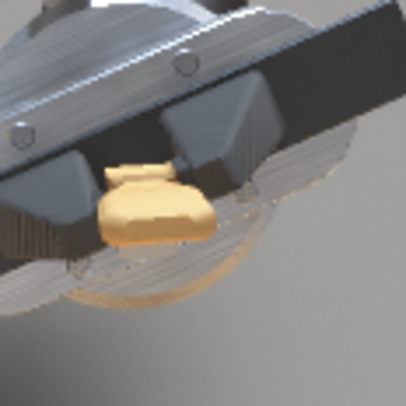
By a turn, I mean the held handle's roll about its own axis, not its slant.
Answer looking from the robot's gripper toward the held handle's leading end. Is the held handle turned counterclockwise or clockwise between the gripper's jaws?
counterclockwise
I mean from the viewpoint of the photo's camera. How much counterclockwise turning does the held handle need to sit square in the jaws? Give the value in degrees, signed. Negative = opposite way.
20
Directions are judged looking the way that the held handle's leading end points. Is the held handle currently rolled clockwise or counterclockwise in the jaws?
counterclockwise
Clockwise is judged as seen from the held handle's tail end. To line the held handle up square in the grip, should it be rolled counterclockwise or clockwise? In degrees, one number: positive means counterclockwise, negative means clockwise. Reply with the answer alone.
-20
